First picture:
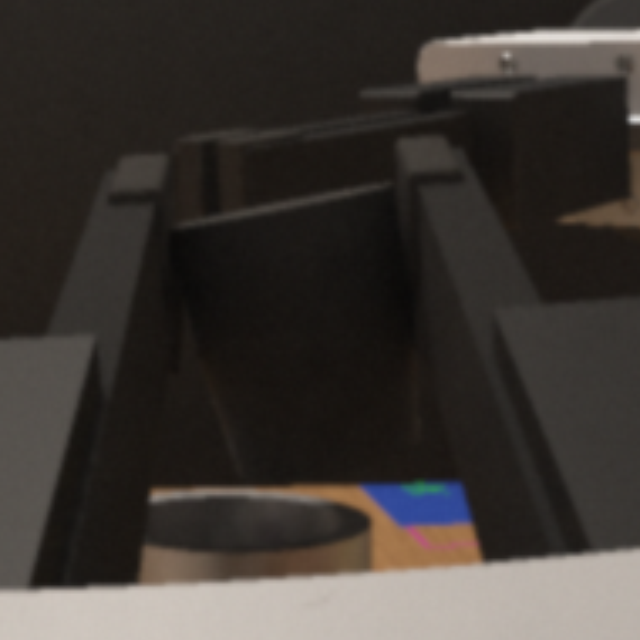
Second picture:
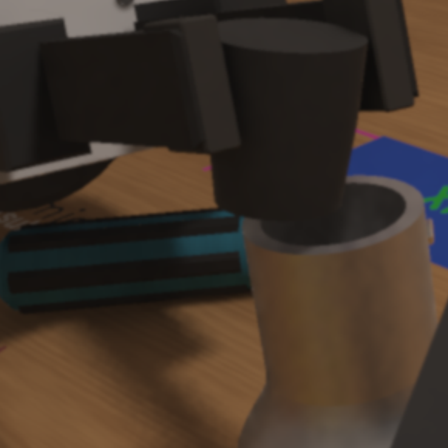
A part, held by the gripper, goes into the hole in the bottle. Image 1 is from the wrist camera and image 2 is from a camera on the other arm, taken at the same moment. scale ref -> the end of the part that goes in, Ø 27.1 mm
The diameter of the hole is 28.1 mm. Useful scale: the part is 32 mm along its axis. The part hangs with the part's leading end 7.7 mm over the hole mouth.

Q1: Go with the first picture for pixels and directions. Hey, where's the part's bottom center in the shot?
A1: (329, 455)
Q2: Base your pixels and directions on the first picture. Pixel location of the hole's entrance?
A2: (231, 519)
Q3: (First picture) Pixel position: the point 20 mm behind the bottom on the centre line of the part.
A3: (298, 300)
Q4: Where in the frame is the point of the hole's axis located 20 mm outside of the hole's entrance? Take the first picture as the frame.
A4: (232, 360)
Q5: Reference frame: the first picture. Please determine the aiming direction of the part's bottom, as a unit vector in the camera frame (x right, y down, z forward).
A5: [0.19, 0.98, -0.01]
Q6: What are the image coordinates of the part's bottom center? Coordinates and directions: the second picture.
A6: (278, 200)
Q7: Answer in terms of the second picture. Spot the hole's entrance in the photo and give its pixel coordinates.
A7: (334, 212)
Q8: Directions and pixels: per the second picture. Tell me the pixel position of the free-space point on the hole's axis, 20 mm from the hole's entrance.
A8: (321, 118)
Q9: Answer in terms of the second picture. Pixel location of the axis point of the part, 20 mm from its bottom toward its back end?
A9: (284, 97)
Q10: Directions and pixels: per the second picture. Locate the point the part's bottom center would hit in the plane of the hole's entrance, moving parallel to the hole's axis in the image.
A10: (284, 237)
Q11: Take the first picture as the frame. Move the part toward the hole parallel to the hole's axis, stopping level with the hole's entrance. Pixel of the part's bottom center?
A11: (328, 515)
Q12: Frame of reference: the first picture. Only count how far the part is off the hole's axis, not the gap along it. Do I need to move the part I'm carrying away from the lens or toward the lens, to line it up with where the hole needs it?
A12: I need to move it toward the lens.
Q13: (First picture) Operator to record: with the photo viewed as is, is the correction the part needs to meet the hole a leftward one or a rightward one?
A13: Leftward
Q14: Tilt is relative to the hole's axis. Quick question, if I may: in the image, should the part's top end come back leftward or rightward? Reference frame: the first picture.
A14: It should come back 12° rightward.
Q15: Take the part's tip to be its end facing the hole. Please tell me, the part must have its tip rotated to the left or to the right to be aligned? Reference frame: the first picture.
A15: To the left.
